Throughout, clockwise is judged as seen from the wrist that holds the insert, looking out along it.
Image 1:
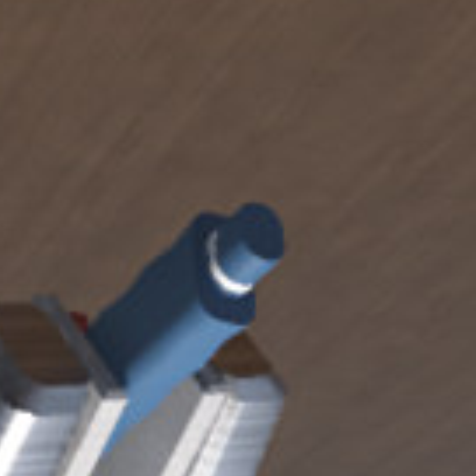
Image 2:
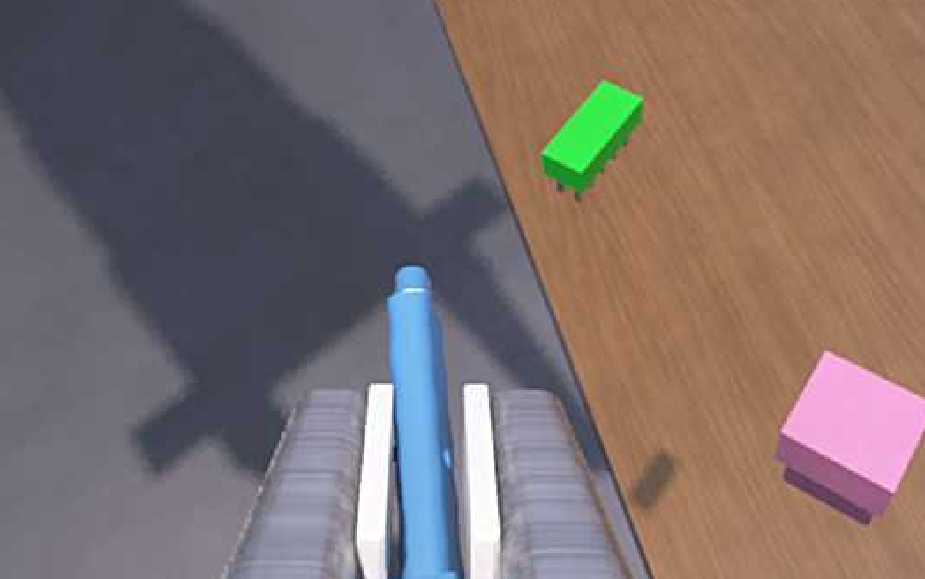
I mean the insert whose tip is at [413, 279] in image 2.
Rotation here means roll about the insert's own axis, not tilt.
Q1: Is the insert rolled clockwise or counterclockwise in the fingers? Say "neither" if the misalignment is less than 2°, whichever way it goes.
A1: Counterclockwise
